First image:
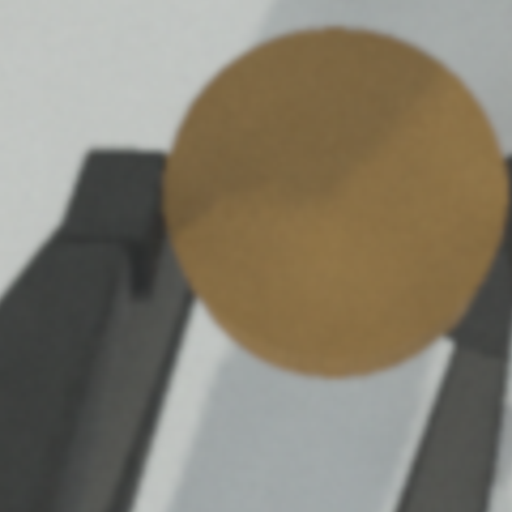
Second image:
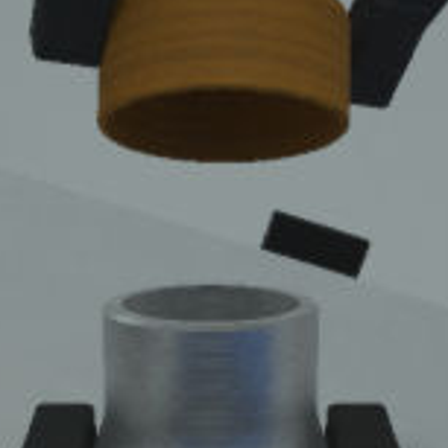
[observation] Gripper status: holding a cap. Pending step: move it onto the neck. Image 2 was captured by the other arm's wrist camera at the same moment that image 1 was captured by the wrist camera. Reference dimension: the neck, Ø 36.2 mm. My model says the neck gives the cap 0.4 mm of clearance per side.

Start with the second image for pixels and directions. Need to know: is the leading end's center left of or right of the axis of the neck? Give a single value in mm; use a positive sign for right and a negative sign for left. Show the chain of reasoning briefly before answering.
Leading end at x=223, y=130, neck at x=210, y=301
Gap along the axis ≈ 28.1 mm
Pushed straight on, it lands at x=222, y=303
Its miss has a component of 11.8 px right
Scale that way ≈ 6.02 px/mm
Offset = 11.8 / 6.02 = 2.0 mm
Answer: 2.0

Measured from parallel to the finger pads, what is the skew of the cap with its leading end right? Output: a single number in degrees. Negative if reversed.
0

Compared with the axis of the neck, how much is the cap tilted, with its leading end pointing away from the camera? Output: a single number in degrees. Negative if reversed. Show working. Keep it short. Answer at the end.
If it were straight, the cap would be seen about 90° from end-on
It's seen about 107° from end-on
Its back end leans 107 - 90 = 17° away from the camera, so its leading end points towards the camera
Answer: -17

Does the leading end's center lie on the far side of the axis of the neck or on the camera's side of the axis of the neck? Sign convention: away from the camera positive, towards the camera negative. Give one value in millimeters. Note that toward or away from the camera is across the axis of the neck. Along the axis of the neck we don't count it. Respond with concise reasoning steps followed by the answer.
Leading end at x=223, y=130, neck at x=210, y=301
Gap along the axis ≈ 28.1 mm
Pushed straight on, it lands at x=222, y=303
Its miss has a component of 1.2 px towards the camera
Scale that way ≈ 1.22 px/mm
Offset = 1.2 / 1.22 = 1.0 mm
Answer: -1.0
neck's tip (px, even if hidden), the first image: x=346, y=205
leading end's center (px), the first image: x=335, y=220
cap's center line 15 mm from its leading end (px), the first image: x=335, y=187
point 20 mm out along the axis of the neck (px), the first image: x=330, y=207
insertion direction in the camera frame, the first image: [0.11, 0.12, 0.99]
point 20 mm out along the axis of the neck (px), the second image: x=210, y=181
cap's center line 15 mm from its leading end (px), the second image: x=223, y=39
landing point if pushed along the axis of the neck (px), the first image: x=356, y=216
